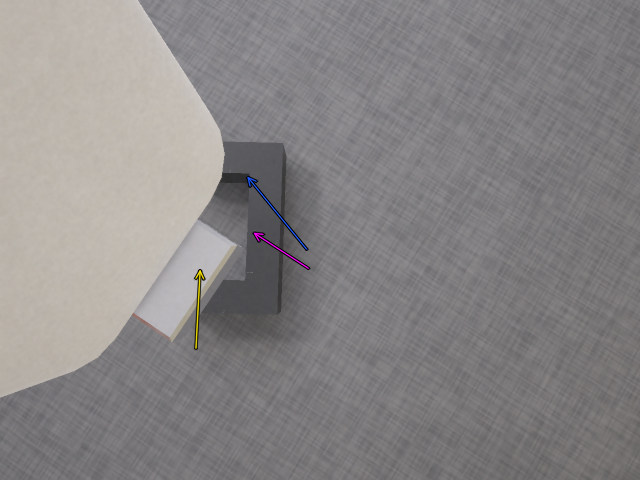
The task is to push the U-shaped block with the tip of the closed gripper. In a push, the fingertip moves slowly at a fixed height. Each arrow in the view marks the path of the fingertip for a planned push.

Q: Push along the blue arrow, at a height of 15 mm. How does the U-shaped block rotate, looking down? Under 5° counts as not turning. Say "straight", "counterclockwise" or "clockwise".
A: counterclockwise
